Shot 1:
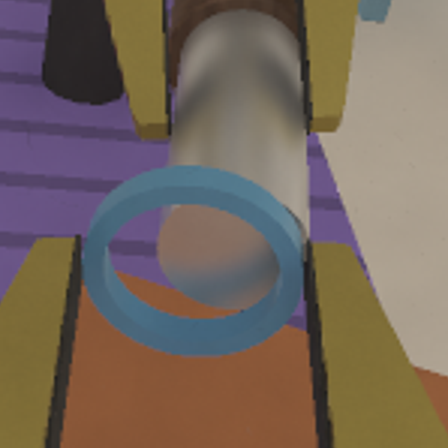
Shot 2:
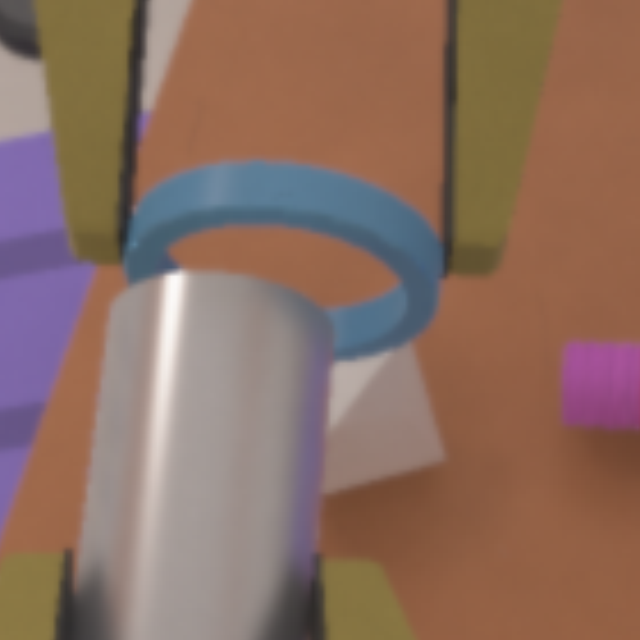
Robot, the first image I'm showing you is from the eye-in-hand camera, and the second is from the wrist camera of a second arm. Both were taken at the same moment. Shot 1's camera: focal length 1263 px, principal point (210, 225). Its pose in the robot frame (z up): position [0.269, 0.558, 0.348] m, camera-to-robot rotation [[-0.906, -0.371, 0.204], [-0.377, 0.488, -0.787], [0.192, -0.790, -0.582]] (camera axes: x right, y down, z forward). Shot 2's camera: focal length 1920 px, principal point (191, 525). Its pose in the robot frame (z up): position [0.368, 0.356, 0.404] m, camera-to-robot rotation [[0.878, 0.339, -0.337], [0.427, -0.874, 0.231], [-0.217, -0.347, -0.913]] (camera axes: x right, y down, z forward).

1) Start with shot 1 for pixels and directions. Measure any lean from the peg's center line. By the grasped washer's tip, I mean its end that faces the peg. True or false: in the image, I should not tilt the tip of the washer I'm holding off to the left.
False
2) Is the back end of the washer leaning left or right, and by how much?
Left, 2.5°
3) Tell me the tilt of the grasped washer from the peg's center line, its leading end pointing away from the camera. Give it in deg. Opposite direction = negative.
-0.9
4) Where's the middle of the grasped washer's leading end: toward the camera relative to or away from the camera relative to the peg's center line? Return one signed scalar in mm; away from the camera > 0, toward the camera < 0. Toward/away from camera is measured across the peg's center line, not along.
-1.7
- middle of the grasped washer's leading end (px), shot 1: (195, 253)
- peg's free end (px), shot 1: (233, 251)
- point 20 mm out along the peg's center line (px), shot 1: (229, 346)
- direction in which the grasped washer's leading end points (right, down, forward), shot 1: [0.09, -0.61, 0.79]
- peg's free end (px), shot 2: (222, 326)
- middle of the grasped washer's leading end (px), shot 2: (279, 291)
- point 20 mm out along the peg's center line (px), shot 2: (240, 148)
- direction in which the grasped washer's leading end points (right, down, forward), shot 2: [-0.14, 0.92, -0.36]
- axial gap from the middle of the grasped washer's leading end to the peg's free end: 3.2 mm
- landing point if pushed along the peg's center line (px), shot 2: (277, 321)
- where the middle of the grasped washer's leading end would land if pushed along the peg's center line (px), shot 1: (196, 239)
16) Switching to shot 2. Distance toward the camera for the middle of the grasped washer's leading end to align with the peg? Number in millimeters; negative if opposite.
-2.2
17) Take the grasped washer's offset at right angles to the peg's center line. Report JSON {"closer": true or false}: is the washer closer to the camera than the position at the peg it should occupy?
{"closer": true}
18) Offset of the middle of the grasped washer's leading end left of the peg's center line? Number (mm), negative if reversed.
-5.2
